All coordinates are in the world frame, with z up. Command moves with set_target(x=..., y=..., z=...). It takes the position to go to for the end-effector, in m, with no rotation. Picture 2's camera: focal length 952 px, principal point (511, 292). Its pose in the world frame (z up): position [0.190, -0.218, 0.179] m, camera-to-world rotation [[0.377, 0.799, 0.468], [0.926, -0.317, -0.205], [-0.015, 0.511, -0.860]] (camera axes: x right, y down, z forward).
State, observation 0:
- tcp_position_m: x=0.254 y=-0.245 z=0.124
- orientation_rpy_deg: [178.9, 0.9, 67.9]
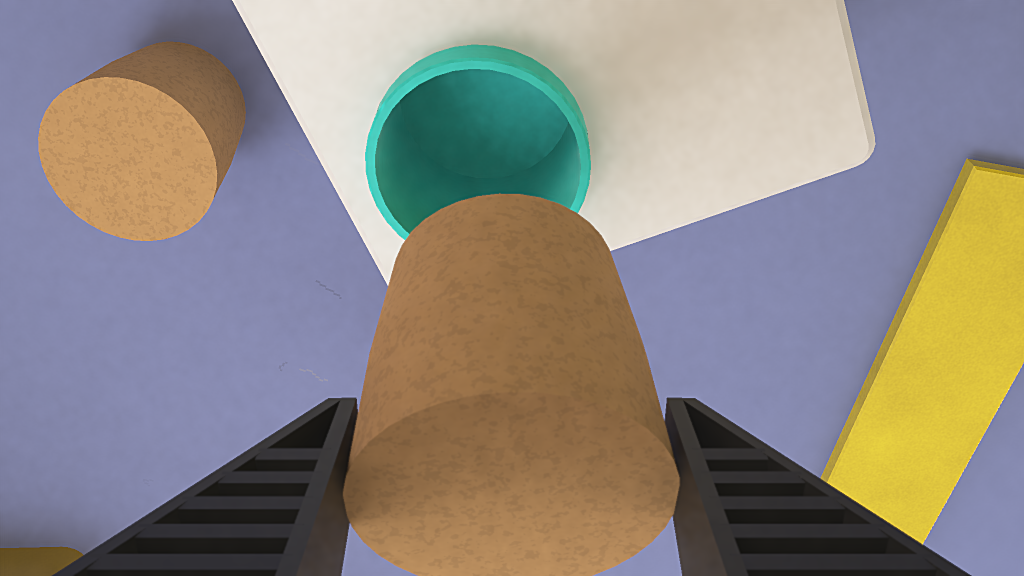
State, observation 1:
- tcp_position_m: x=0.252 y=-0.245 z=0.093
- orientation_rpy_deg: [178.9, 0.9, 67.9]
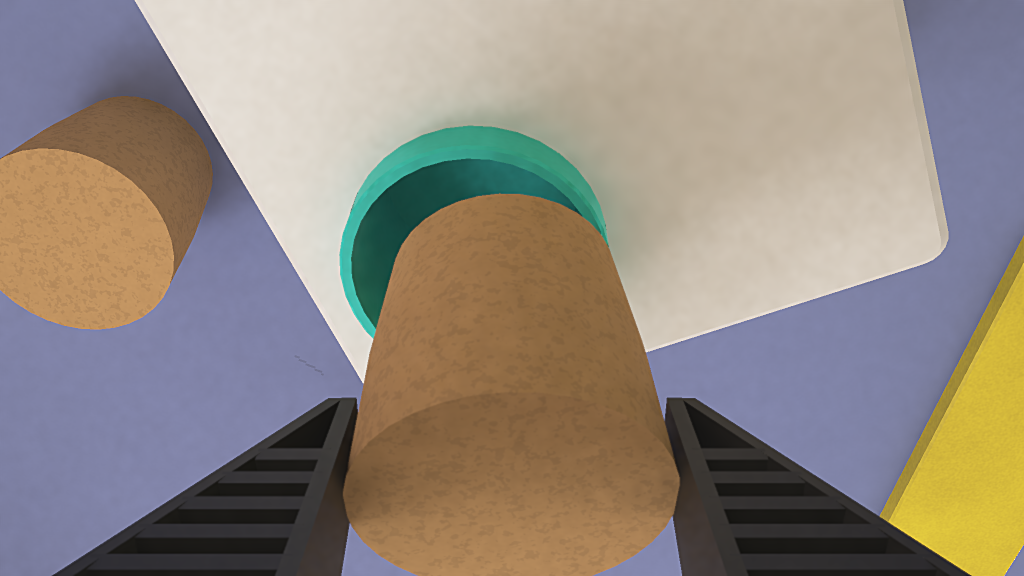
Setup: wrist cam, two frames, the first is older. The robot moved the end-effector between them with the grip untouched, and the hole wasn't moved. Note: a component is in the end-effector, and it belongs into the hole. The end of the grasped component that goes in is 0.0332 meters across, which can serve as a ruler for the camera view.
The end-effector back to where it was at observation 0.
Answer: set_target(x=0.254, y=-0.245, z=0.124)
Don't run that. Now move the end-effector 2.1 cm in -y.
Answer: set_target(x=0.252, y=-0.266, z=0.093)
